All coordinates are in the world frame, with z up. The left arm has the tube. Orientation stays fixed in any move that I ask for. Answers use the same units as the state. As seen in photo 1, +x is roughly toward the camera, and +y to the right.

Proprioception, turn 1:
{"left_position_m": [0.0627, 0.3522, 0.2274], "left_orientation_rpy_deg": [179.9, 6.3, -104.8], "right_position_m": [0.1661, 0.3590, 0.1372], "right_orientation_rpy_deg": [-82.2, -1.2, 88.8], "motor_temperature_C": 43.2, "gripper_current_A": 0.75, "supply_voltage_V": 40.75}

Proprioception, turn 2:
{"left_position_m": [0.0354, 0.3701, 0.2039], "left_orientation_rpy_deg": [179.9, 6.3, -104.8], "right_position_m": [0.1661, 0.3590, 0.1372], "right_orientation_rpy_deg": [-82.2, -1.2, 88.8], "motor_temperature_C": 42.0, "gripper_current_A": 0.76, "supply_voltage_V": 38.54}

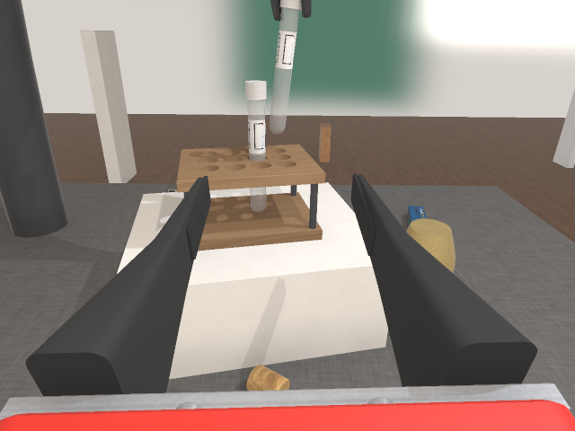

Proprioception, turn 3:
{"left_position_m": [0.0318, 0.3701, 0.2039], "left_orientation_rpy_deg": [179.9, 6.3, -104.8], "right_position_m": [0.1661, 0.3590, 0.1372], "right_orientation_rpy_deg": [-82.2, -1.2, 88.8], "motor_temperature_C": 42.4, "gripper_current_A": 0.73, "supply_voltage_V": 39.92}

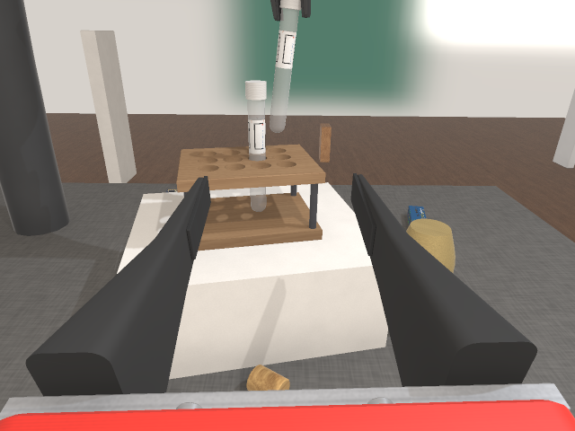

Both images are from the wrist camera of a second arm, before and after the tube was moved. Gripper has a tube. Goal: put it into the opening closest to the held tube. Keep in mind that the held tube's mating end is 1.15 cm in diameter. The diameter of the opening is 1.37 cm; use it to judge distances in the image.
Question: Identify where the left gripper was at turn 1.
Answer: [0.0627, 0.3522, 0.2274]
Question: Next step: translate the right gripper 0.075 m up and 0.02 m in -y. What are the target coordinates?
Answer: [0.1661, 0.3390, 0.2122]
